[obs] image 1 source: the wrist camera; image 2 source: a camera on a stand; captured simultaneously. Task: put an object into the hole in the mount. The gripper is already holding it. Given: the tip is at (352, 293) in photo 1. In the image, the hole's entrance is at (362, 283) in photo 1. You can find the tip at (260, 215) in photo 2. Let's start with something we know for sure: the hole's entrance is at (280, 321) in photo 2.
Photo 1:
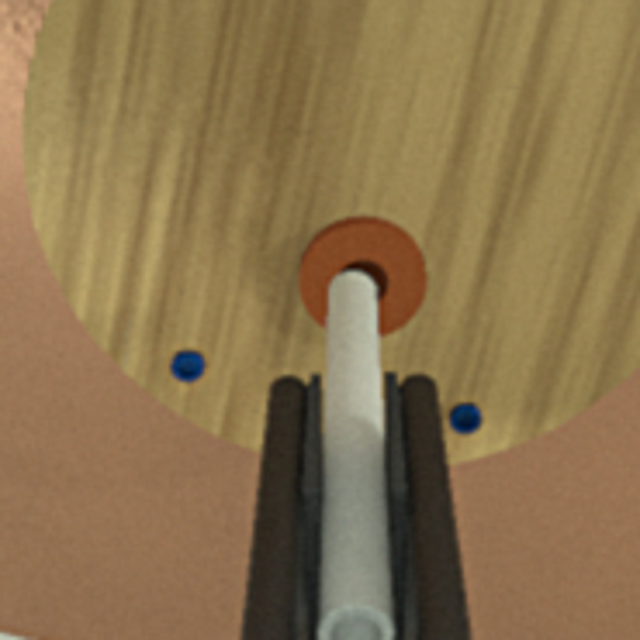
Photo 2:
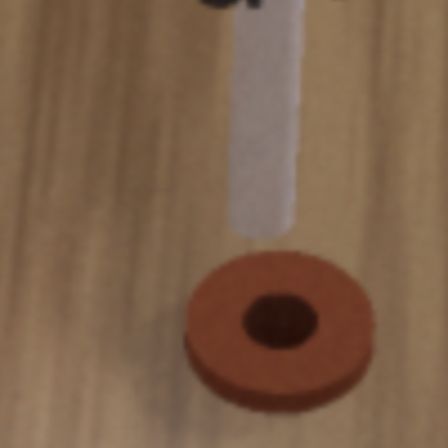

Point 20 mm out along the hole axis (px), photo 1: (365, 351)
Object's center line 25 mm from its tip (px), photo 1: (353, 390)
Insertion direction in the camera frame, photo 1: [-0.02, -0.38, 0.93]
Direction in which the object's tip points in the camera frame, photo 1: [-0.02, -0.38, 0.93]
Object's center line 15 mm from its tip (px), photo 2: (265, 100)
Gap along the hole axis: 11 mm
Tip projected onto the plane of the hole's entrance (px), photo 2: (257, 294)
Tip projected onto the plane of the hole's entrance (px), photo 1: (351, 259)

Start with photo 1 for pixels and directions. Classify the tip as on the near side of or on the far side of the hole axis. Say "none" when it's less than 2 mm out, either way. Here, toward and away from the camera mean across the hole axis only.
Near side

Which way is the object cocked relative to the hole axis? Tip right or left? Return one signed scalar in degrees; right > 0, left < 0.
0
